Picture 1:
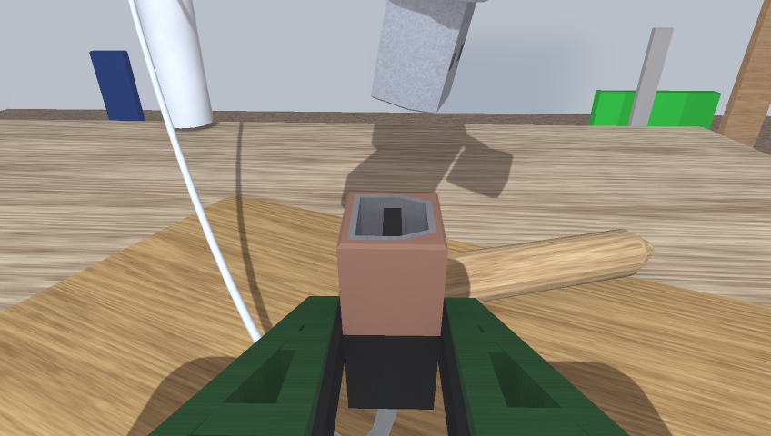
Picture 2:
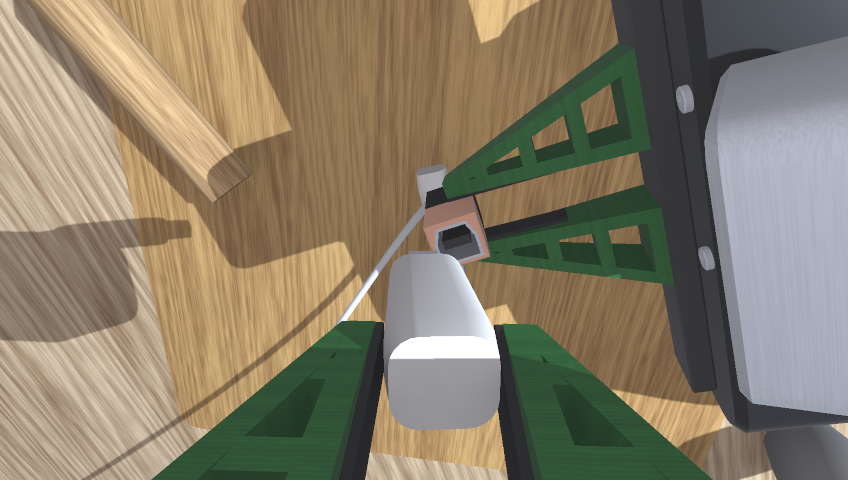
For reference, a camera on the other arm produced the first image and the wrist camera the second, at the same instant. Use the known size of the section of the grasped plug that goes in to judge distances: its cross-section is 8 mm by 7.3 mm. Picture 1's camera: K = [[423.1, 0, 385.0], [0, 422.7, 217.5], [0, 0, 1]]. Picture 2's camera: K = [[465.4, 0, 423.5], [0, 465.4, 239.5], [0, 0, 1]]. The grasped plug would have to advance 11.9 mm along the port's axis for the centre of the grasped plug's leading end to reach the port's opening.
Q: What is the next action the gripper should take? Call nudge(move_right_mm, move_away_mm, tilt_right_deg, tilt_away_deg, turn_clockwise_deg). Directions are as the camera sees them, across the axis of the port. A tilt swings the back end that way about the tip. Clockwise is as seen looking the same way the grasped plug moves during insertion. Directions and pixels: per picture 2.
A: nudge(7.3, -0.2, -5, 13, -20)
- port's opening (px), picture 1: [392, 215]
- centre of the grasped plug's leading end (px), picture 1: [412, 96]
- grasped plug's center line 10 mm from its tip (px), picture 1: [434, 3]
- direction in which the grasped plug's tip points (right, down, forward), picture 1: [-0.18, 0.75, 0.64]
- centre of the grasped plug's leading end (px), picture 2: [423, 268]
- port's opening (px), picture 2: [457, 243]
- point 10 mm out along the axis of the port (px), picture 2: [458, 263]
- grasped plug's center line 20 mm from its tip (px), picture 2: [428, 298]
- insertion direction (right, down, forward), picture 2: [0.04, -0.40, 0.91]
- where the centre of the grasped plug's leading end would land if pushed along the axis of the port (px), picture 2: [425, 244]
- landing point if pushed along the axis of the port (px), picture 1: [409, 188]
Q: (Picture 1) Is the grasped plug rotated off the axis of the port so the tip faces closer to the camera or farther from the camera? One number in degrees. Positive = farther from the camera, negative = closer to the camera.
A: 9
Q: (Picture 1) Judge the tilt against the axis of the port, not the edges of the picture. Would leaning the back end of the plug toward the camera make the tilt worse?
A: Yes
